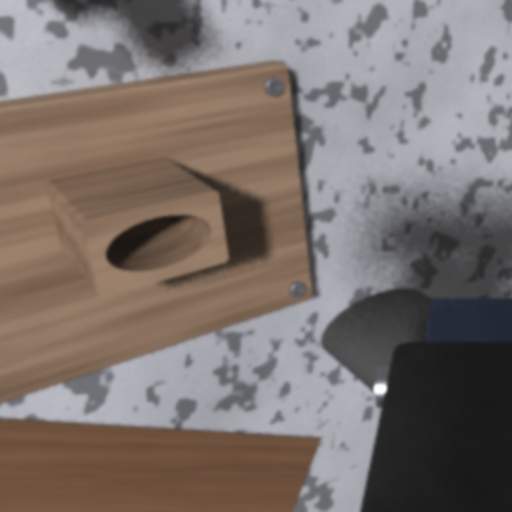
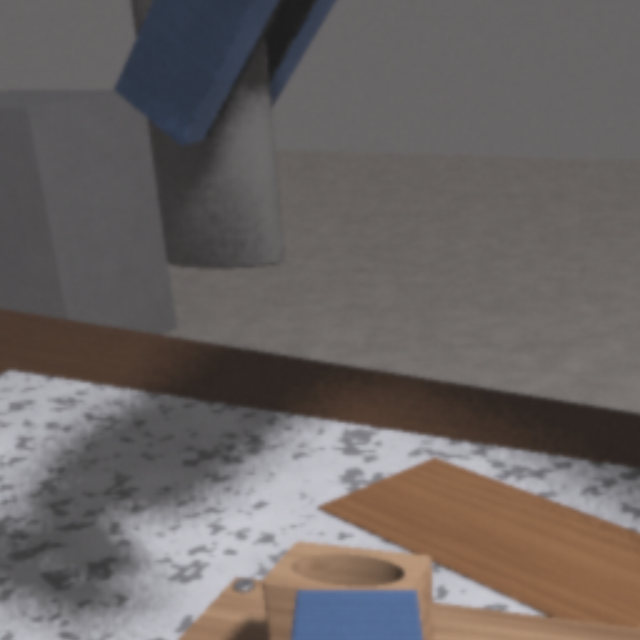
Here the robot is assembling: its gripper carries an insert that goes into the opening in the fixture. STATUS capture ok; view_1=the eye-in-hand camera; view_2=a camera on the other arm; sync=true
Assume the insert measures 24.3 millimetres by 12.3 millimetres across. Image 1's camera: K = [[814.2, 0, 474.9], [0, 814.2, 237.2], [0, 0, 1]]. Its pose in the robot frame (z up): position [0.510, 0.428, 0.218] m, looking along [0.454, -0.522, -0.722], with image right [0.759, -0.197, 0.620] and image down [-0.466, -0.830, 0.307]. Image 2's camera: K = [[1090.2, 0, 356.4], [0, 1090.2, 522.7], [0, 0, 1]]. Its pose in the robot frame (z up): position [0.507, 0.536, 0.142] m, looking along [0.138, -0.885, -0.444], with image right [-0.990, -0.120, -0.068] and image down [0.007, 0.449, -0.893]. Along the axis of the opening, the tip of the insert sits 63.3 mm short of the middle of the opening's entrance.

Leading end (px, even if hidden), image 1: (374, 320)
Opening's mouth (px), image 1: (160, 242)
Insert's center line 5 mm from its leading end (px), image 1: (389, 331)
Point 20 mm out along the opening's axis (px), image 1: (191, 271)
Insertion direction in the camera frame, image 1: [-0.62, -0.31, 0.72]
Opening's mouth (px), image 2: (347, 569)
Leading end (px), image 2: (225, 262)
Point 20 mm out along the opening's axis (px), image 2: (340, 481)
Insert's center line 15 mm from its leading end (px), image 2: (216, 179)
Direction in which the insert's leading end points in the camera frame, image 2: [0.07, 0.91, 0.41]
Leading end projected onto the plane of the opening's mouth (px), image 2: (261, 557)
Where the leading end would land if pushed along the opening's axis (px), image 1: (240, 224)
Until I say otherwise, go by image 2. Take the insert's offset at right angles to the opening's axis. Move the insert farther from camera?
No
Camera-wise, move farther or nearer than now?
Nearer
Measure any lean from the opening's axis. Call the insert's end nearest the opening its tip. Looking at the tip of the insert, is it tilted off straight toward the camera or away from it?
Toward
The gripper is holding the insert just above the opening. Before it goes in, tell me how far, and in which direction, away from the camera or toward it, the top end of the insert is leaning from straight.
2 degrees, away from the camera
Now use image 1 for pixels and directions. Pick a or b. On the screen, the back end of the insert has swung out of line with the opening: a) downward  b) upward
a
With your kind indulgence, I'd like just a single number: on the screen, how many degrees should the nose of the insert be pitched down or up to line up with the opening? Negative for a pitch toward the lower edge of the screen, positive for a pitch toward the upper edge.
-2°
